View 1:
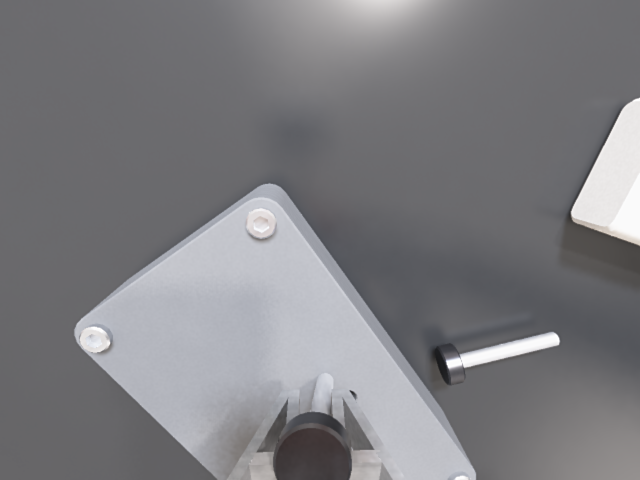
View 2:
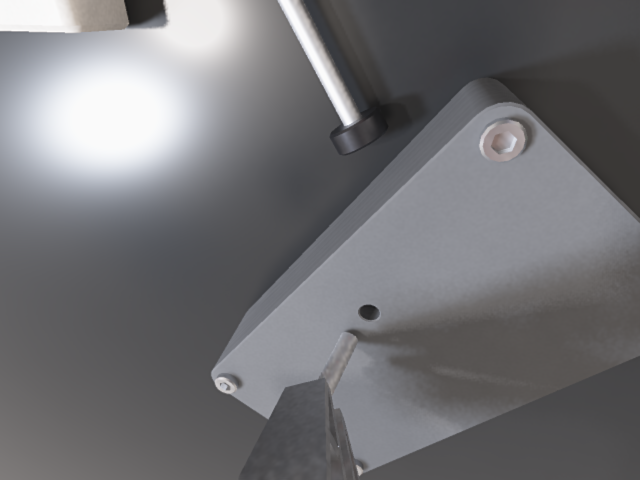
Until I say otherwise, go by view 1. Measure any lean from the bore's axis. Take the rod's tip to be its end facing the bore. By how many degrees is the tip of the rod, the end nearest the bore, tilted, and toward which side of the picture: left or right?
5° to the right

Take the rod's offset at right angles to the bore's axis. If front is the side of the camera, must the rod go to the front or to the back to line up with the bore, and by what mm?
To the back, 6.8 mm.

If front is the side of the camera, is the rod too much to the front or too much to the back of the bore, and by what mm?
Too much to the front, 6.8 mm.

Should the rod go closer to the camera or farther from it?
Farther

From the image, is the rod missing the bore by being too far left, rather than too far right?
Yes

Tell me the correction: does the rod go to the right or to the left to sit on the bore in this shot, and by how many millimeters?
To the right, 5.0 millimeters

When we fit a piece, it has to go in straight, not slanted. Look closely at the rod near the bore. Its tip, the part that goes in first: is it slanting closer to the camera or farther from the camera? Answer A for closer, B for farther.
B

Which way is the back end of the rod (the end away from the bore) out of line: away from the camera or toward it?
Toward it
